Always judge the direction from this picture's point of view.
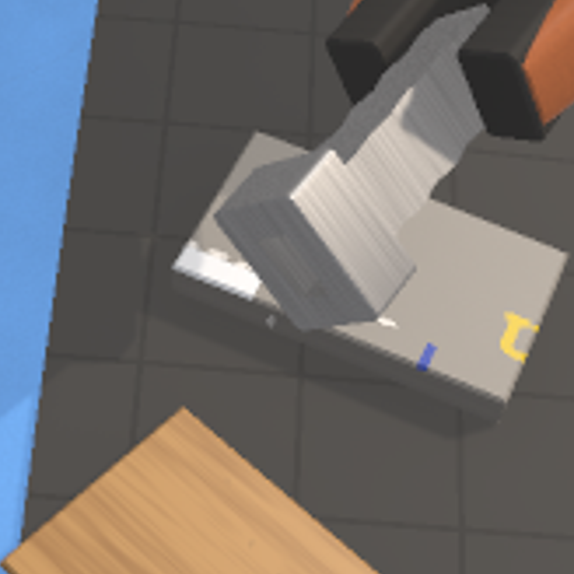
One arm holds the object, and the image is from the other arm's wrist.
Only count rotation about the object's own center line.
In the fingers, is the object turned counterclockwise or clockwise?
counterclockwise

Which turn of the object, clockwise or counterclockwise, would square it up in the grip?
clockwise
